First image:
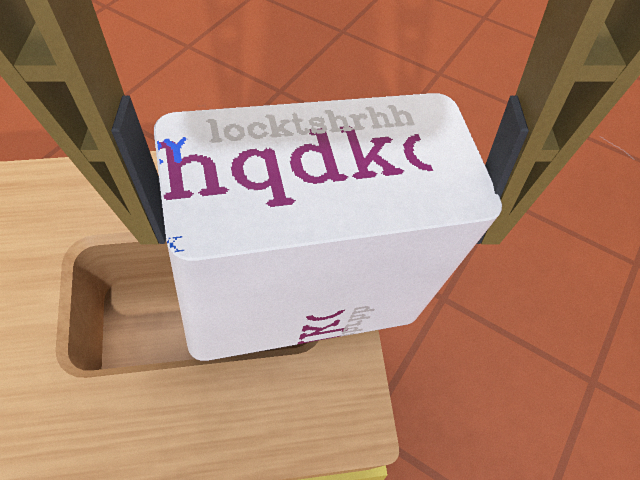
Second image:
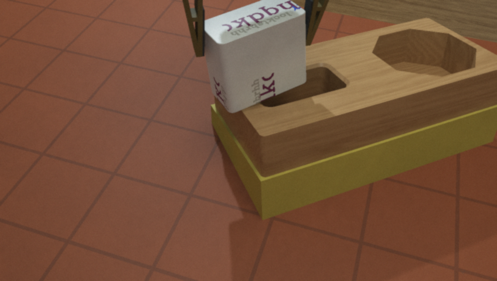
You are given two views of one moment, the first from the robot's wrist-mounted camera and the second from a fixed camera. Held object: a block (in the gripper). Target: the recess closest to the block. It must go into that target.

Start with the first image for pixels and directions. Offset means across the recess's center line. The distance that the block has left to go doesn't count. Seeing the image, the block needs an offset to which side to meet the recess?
The left
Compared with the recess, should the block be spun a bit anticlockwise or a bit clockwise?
clockwise
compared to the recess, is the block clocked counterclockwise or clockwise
counterclockwise
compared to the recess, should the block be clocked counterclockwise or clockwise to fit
clockwise
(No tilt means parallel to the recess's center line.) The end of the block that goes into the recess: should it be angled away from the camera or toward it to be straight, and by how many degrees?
Away from the camera, 4°
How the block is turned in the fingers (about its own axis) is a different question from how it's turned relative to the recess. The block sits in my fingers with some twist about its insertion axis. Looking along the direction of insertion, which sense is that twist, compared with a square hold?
Counterclockwise
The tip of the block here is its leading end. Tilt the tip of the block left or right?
Right
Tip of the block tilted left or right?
Left
